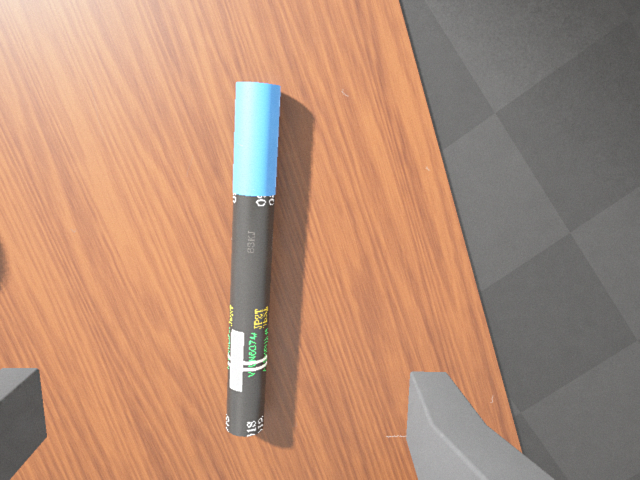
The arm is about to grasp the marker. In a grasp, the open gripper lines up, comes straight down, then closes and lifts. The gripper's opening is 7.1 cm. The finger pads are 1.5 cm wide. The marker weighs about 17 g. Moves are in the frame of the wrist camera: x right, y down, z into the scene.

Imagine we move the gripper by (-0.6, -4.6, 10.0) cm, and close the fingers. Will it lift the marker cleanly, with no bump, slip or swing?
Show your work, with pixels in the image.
Open fingertips: (167, 203) and (348, 205)
Their height above the table: 0.5 cm
Way in: clear.
The fingers overlap it by 1.2 cm from their tips.
Width at the pads: 1.6 cm
Once gripped, the pads press on it head-on.
Weight: about 17 g
Center of mass: (251, 267), 2.6 cm horizontally from the middle of where it's gripped
The pads can hold that.
Answer: Yes
